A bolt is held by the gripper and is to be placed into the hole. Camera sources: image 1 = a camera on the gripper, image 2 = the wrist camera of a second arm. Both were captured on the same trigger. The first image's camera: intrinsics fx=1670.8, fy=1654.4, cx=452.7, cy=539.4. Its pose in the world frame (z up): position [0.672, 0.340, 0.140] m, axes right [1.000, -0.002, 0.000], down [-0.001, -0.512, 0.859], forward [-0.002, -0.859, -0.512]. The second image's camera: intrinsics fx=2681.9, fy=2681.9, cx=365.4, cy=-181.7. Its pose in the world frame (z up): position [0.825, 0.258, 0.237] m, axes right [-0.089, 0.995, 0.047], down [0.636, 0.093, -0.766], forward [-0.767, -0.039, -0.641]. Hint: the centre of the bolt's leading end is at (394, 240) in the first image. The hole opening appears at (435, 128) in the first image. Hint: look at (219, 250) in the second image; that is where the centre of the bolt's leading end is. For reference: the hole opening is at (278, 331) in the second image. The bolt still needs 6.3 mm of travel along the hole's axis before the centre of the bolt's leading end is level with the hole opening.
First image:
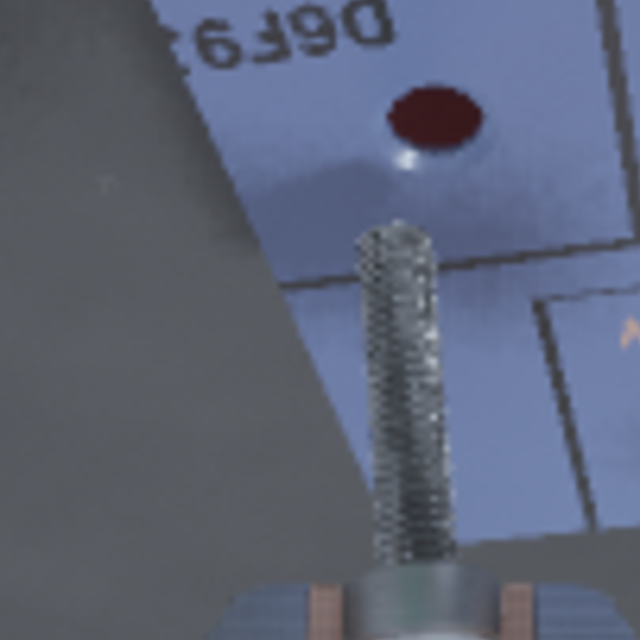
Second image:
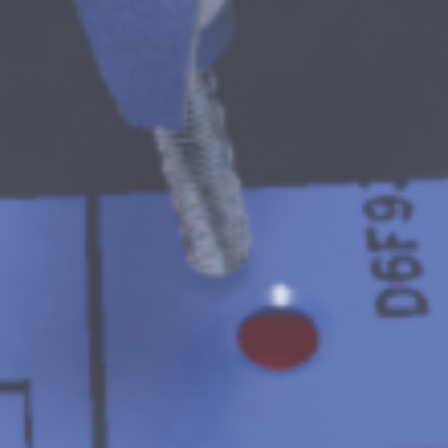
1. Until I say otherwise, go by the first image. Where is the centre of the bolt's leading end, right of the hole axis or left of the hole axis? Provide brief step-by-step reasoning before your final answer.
Tip at (394, 240), hole at (435, 128)
Gap along the axis ≈ 6.3 mm
Pushed straight in, it lands at (395, 181)
Its miss has a component of 38.8 px left
Scale that way ≈ 12.65 px/mm
Offset = 38.8 / 12.65 = 3.1 mm
Answer: Left

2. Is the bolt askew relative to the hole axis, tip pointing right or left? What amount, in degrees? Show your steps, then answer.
Tip at (394, 240)
30 mm back along its center line: (420, 593)
If it were straight, that would be at (386, 568)
The difference has a component of 34.4 px right
At about 14.15 px/mm, that's 34.4 / 14.15 = 2.4 mm
Its back end leans asin(2.4 / 30) = 5° that way, so its tip points left
Answer: Left, 5°

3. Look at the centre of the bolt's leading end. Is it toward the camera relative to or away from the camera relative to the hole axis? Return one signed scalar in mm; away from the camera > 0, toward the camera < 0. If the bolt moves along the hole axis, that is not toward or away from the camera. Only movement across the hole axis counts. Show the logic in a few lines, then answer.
The first image: tip at (394, 240), hole at (435, 128)
The second image: tip at (219, 250), hole at (278, 331)
Let g be the gap along the axis, d the offset away from the first image's camera, and s the offset to the right in the first image
s ≈ -3.1 mm
In the first image it looks 8.7 mm out along the axis: 0.71 g + 0.7 d + 0.01 s = 8.7
In the second image it looks -5.6 mm across the axis (right is positive): -0.99 d - 0.12 s = -5.6
Solving: g = 6.3 mm, d = 6.0 mm
Answer: 6.0

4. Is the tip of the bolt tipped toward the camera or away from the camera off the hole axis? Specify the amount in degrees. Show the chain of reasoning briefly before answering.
If it were straight, the bolt would be seen about 49° from end-on
It's seen about 57° from end-on
Its back end leans 57 - 49 = 8° away from the camera, so its tip points toward the camera
Answer: Toward, 8°

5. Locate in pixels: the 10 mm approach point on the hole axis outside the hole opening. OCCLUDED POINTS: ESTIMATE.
(434, 225)

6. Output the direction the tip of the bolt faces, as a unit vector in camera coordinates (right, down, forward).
[-0.08, -0.92, 0.38]

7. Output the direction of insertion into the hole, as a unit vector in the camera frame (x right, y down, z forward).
[0.00, -0.86, 0.51]

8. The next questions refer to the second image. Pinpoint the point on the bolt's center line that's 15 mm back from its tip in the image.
(193, 144)

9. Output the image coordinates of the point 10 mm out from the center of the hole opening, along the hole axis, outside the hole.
(281, 257)

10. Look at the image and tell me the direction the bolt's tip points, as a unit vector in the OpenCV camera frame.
[0.11, 0.72, 0.68]

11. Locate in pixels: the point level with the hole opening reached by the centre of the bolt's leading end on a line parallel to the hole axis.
(218, 296)
